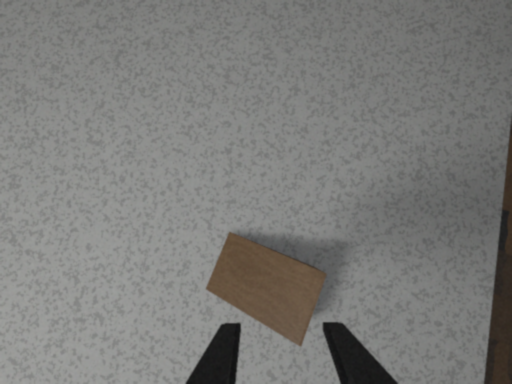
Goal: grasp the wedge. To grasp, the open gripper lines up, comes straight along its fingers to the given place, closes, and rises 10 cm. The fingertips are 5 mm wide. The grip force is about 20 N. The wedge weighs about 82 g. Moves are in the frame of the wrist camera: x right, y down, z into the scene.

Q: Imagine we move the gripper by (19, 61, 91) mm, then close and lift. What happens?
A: The fingers miss it, and close on air.

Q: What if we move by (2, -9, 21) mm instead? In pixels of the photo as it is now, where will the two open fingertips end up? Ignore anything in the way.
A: (246, 295) and (317, 294)

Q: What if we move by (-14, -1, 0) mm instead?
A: (214, 324) and (296, 323)

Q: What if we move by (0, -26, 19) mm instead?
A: (242, 268) and (314, 267)

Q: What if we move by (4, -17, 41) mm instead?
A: (249, 272) and (313, 272)
